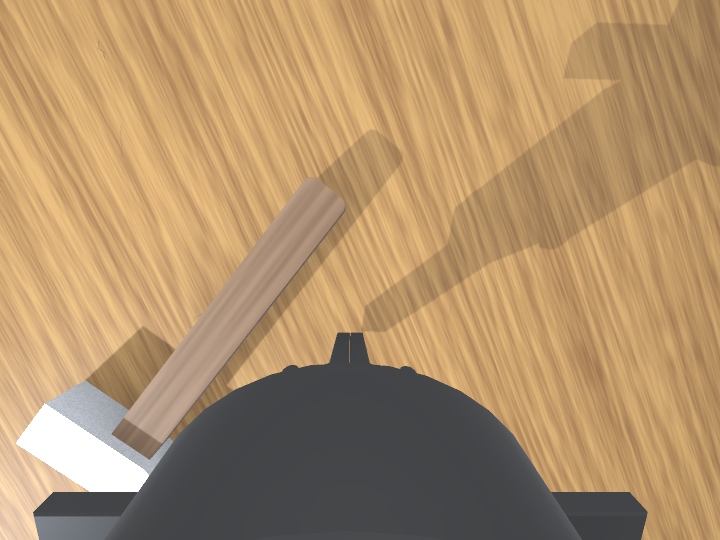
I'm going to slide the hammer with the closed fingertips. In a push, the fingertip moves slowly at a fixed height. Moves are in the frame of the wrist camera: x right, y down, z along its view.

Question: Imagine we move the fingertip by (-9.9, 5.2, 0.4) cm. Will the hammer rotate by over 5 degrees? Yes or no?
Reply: No

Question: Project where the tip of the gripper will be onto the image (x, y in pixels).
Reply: (142, 451)
